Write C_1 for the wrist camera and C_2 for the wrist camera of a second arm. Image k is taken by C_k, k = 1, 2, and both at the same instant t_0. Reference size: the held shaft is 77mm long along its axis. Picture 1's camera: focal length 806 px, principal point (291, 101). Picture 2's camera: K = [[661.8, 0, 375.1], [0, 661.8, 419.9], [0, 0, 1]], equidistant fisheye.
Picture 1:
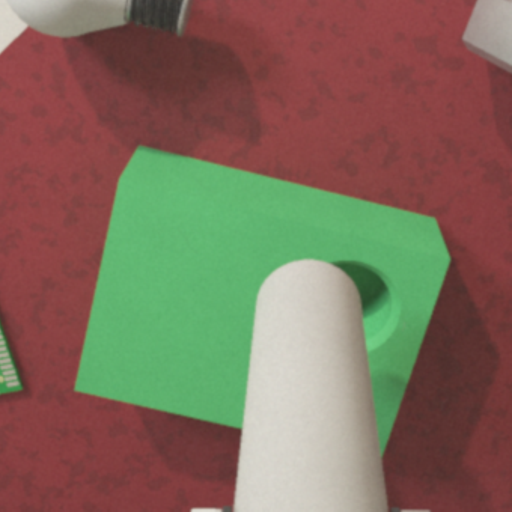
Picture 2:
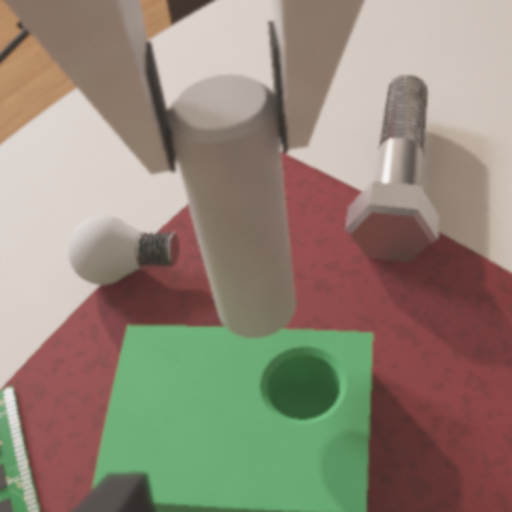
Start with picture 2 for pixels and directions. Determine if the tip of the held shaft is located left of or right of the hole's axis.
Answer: Left

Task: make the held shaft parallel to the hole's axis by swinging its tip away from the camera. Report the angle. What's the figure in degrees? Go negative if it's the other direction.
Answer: 0

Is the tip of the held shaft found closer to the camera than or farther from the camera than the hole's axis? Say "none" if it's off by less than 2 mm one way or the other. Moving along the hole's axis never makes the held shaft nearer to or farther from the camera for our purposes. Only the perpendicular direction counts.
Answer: Farther
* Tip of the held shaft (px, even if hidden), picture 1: (308, 302)
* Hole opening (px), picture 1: (346, 309)
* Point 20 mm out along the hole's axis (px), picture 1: (350, 354)
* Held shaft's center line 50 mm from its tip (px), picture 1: (310, 460)
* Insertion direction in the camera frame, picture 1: [0.02, -0.28, 0.96]
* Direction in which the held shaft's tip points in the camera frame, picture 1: [0.02, -0.28, 0.96]
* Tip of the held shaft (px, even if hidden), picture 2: (257, 309)
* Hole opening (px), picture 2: (303, 383)
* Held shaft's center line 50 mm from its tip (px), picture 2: (235, 190)
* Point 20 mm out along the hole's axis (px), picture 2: (299, 351)
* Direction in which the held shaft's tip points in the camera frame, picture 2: [-0.04, 0.42, 0.91]
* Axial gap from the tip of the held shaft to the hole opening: 23.1 mm
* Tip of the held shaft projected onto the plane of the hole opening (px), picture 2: (265, 349)
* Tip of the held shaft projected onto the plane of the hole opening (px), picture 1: (308, 254)

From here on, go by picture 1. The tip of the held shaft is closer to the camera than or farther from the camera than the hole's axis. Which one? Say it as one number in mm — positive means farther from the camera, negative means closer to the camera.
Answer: -15.8

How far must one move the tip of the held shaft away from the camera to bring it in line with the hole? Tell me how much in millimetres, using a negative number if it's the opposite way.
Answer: 15.8
